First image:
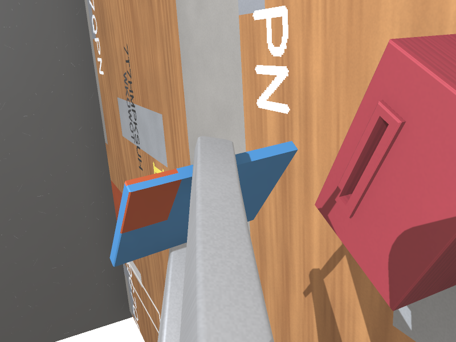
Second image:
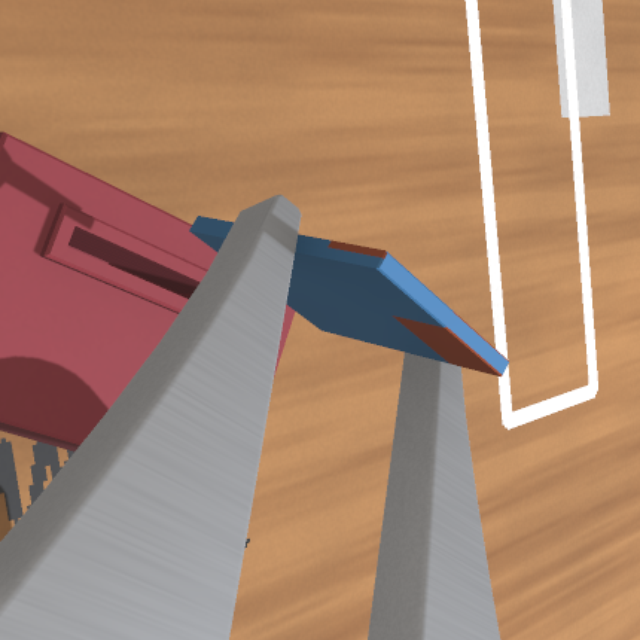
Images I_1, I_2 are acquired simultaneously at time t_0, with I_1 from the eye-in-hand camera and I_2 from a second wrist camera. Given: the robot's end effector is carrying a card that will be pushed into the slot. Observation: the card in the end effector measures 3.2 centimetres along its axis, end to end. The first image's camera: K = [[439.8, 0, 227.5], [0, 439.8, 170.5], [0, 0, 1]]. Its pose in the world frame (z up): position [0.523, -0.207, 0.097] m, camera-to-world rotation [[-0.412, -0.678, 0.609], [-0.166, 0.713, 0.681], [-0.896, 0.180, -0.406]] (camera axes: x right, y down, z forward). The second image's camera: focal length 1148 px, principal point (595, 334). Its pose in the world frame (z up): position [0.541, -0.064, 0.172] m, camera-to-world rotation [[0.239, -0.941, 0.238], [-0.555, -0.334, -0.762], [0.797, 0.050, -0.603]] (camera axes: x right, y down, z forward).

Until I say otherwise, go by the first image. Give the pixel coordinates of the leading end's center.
(271, 183)
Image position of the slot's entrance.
(361, 164)
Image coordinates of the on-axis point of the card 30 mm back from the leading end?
(129, 225)
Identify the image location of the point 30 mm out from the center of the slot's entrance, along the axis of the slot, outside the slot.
(242, 191)
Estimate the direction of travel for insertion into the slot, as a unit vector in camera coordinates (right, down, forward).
[0.90, -0.18, 0.41]
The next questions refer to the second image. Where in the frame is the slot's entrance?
(154, 272)
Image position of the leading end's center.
(262, 276)
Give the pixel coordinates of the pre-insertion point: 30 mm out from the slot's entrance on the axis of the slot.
(295, 277)
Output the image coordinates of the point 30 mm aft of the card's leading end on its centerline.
(435, 315)
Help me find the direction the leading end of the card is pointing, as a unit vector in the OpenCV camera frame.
[-0.79, -0.17, 0.59]
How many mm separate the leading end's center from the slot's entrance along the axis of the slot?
23.4 mm
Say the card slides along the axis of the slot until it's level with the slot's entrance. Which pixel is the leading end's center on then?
(155, 273)
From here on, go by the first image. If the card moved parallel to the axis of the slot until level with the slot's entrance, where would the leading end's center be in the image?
(361, 163)
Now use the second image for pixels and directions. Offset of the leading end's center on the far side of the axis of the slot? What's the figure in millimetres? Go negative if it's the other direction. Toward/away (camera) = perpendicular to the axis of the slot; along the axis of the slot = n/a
0.1
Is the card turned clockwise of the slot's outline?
Yes.
